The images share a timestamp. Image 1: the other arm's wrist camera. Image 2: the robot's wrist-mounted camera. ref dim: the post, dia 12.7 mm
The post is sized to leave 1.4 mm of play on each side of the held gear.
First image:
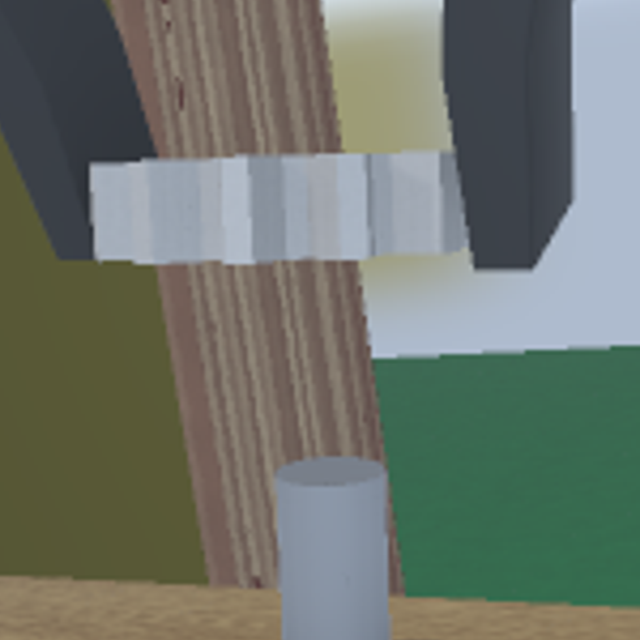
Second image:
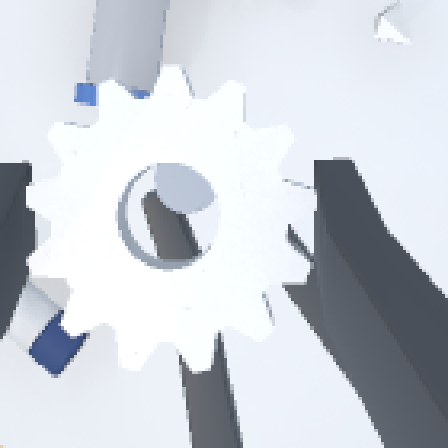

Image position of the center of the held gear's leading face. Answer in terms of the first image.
(303, 249)
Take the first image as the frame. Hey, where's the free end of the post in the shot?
(330, 470)
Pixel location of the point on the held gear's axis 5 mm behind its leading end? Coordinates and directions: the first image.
(301, 203)
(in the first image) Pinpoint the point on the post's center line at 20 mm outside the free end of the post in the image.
(324, 298)
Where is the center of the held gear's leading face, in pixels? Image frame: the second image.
(174, 210)
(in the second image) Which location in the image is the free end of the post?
(187, 179)
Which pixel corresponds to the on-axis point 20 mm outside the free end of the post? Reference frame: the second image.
(181, 188)
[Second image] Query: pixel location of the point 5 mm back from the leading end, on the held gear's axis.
(171, 213)
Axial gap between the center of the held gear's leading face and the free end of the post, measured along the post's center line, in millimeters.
25.9 mm
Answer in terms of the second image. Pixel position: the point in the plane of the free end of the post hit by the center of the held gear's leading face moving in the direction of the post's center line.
(183, 195)
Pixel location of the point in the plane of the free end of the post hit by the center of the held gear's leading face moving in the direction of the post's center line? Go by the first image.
(312, 477)
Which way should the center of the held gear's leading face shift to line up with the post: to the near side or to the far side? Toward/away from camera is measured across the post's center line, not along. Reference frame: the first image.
far side
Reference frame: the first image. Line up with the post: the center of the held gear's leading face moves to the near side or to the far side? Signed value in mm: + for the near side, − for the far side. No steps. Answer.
-2.4
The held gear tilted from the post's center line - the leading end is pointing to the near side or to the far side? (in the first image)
near side
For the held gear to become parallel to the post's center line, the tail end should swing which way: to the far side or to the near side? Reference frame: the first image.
near side
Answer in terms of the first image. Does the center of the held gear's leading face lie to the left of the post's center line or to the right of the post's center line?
left
